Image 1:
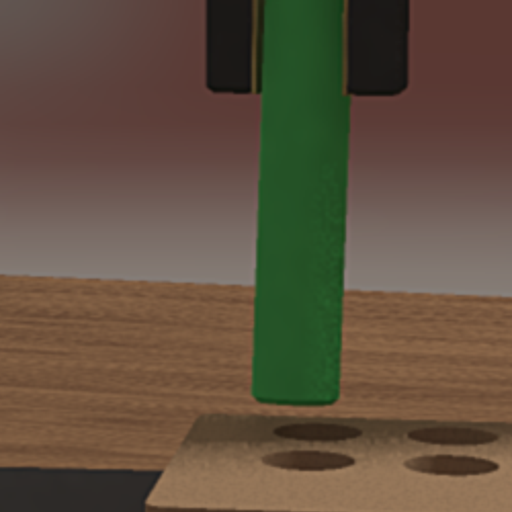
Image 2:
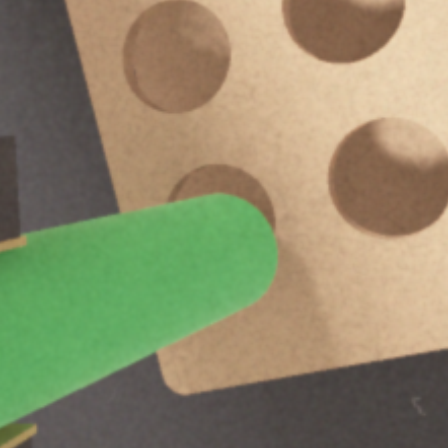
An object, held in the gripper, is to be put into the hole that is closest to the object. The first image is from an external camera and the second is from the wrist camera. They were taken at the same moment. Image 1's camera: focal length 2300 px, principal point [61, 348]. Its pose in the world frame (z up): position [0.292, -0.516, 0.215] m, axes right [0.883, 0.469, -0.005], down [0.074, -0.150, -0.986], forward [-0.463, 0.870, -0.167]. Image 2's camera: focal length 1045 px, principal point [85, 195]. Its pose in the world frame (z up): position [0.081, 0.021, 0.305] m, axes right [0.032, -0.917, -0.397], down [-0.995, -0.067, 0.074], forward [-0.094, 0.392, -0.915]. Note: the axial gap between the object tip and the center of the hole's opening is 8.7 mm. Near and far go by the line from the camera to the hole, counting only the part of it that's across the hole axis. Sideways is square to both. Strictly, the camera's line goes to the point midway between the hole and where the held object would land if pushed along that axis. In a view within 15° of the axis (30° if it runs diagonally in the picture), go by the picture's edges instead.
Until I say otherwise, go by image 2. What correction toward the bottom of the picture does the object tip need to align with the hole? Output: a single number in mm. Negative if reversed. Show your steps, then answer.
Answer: Leading end at [224, 251], hole at [218, 221]
Gap along the axis ≈ 8.7 mm
Pushed straight in, it lands at [235, 246]
Its miss has a component of 30.0 px toward the bottom of the picture
Scale that way ≈ 4.54 px/mm
Offset = 30.0 / 4.54 = 6.6 mm
So: -6.6
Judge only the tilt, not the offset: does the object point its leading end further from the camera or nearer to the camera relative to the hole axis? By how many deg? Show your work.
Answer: Leading end at [224, 251]
50 mm back along its center line: [113, 289]
If it were straight, that would be at [142, 288]
The difference has a component of 28.5 px further from the camera
At about 5.41 px/mm, that's 28.5 / 5.41 = 5.3 mm
Its tail end leans asin(5.3 / 50) = 6° that way, so its leading end points nearer to the camera
So: Nearer, 6°
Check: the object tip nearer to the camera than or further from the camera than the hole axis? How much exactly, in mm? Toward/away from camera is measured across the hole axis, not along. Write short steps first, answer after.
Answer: Image 2: leading end at [224, 251], hole at [218, 221]
Image 1: leading end at [295, 402], hole at [317, 432]
Let g be the gap along the axis, d the offset away from image 2's camera, and s the offset downward in image 2
s ≈ 6.6 mm
In image 2 it looks 1.0 mm out along the axis: 0.29 g + 0.95 d - 0.05 s = 1.0
In image 1 it looks 8.2 mm out along the axis: 0.98 g + 0.2 d - 0.01 s = 8.2
Solving: g = 8.7 mm, d = -1.3 mm
So: Nearer, 1.3 mm
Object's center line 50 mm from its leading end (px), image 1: [301, 226]
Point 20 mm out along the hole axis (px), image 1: [318, 362]
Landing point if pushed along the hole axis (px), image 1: [294, 433]
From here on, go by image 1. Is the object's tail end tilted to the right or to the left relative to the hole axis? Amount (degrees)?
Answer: Right, 1°
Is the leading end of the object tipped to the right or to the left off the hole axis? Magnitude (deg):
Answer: Left, 1°
